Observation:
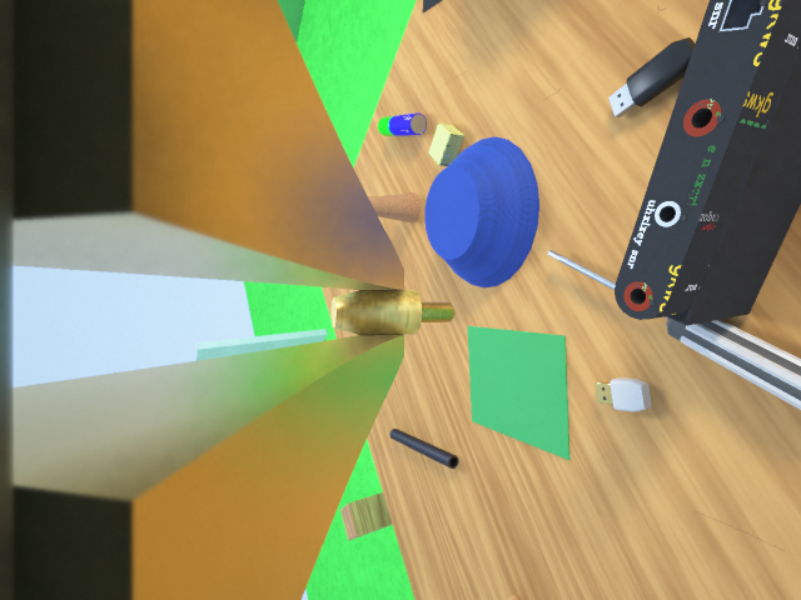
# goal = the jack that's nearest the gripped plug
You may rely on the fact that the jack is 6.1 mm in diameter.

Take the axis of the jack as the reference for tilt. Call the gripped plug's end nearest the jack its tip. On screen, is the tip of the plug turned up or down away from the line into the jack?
down
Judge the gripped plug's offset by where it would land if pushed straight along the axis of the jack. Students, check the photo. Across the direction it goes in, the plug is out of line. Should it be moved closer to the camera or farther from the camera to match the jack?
Farther
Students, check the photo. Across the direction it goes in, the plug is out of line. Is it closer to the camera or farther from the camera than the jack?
Closer
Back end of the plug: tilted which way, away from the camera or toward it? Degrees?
Away from the camera, 11°
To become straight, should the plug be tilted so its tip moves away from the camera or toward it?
It should be tilted so its tip moves away from the camera.
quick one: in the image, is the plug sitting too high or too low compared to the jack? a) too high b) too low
a
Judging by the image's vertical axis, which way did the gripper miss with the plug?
Up
